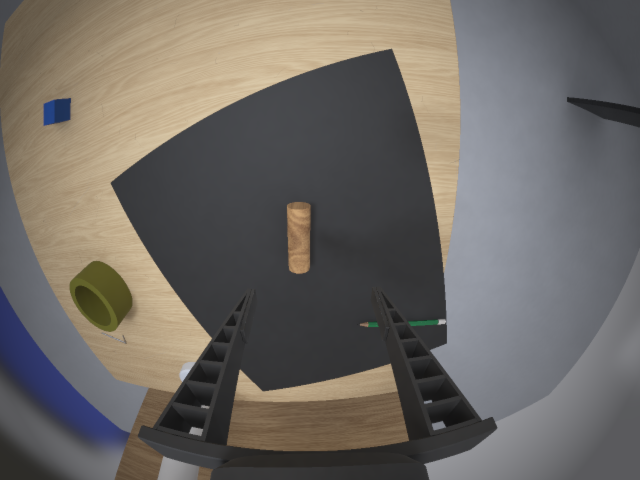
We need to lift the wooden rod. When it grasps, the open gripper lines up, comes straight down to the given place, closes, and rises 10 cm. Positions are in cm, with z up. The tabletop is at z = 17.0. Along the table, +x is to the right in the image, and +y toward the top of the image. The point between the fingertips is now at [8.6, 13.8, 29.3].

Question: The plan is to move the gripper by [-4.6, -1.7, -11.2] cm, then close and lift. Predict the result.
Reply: A finger hits the wooden rod on the way in.

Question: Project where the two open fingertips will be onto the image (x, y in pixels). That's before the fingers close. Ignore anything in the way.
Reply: [235, 240] and [302, 238]
